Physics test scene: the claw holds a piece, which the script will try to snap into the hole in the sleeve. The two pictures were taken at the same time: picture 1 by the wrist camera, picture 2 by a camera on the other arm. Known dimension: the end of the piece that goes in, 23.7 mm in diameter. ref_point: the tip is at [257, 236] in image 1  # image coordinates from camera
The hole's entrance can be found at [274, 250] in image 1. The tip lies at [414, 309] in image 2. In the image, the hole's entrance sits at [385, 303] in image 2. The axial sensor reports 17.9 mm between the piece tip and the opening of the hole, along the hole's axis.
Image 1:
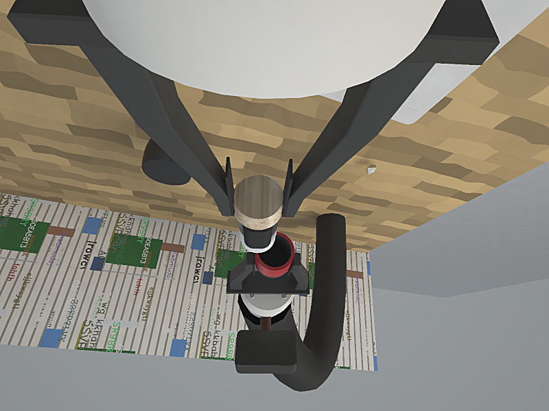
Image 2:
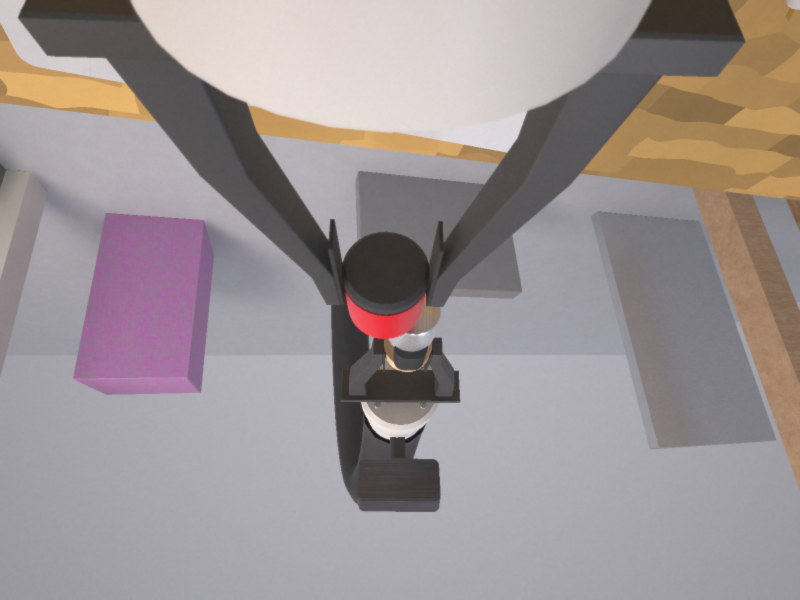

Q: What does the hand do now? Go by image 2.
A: Move the piece 12.1 mm left and 5.9 mm towards the camera. Then guide it straight in.
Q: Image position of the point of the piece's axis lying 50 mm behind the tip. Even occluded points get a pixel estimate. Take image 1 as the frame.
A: [258, 205]
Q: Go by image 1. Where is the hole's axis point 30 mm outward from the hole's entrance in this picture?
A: [277, 237]
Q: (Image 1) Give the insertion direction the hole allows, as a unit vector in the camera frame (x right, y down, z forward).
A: [-0.05, 0.41, 0.91]
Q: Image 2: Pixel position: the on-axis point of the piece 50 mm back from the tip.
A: [408, 343]
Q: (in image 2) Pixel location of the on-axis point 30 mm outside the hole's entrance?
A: [384, 328]
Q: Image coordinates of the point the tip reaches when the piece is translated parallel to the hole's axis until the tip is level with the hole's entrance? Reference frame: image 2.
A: [417, 293]
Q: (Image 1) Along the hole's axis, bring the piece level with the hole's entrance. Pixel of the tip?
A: [257, 243]
